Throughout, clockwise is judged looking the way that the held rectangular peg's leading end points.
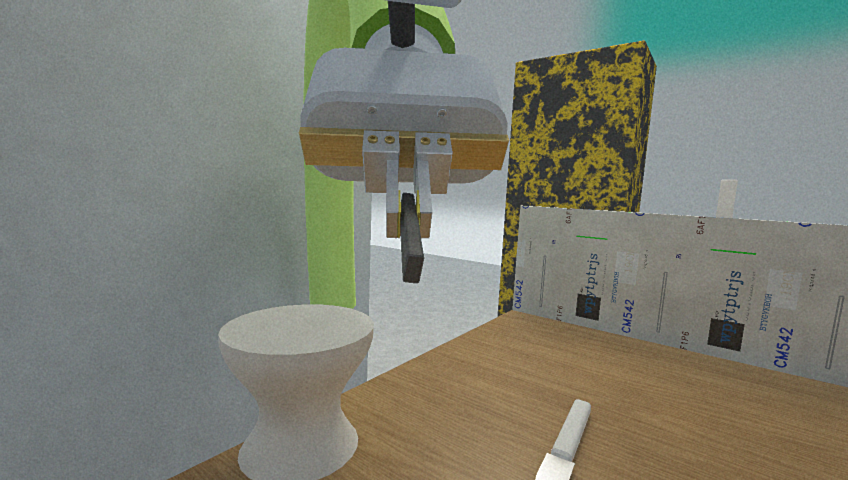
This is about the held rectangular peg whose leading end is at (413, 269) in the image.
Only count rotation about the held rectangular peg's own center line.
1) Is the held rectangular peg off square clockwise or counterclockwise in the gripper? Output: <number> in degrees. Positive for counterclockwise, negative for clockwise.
8

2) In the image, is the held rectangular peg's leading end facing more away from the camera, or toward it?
toward
